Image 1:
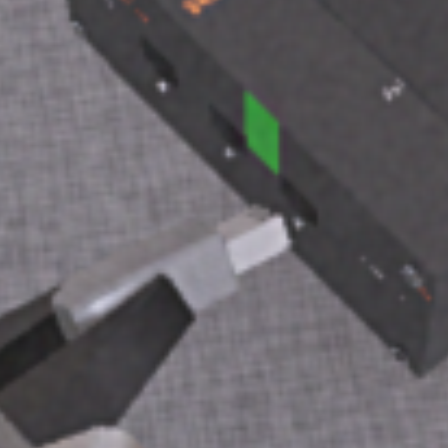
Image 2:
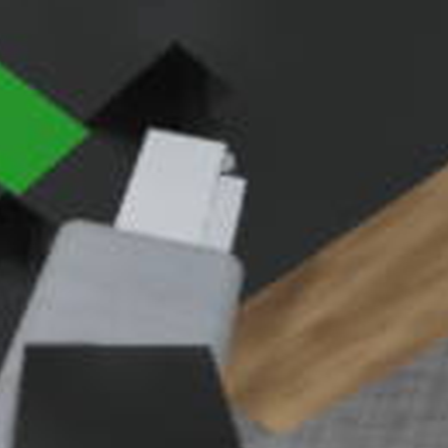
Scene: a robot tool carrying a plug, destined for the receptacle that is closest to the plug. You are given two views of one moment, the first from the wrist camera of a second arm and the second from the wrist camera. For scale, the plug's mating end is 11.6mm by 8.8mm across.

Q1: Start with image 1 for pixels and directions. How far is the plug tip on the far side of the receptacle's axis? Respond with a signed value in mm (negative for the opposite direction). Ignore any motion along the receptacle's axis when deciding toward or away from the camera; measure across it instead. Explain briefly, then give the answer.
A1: Image 1: leading end at (272, 224), receptacle at (298, 201)
Image 2: leading end at (181, 187), receptacle at (156, 107)
Let g be the gap along the axis, d the offset away from image 1's camera, and s the offset downward in image 1
s ≈ 0.7 mm
In image 1 it looks 7.5 mm out along the axis: 0.94 g + 0.35 d = 7.5
In image 2 it looks 6.9 mm out along the axis: 0.58 g + 0.75 d - 0.32 s = 6.9
Solving: g = 6.2 mm, d = 4.7 mm
Answer: 4.7
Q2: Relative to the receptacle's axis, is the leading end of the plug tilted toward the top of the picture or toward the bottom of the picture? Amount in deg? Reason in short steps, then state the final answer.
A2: Leading end at (272, 224)
50 mm back along its center line: (73, 323)
If it were straight, that would be at (93, 361)
The difference has a component of 41.8 px toward the top of the picture
At about 4.9 px/mm, that's 41.8 / 4.9 = 8.5 mm
Its back end leans asin(8.5 / 50) = 10° that way, so its leading end points toward the bottom of the picture
Answer: Down, 10°
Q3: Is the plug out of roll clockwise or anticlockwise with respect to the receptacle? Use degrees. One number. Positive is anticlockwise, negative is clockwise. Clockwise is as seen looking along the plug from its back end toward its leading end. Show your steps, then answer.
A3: Across its leading end, its midline runs from (267, 206) to (278, 243)
Matched to the receptacle, that would run from (274, 212) to (270, 236)
So it's rolled about 39° anticlockwise
Answer: 39
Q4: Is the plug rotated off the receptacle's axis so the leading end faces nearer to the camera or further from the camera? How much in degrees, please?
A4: Further, 4°
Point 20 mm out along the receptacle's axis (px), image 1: (228, 254)
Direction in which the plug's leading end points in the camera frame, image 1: [0.81, -0.48, 0.33]
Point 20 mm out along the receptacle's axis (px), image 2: (151, 259)
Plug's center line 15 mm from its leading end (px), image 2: (144, 304)
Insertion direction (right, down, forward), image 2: [0.03, -0.72, 0.70]
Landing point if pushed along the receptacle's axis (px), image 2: (181, 143)
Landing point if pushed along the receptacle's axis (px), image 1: (294, 208)
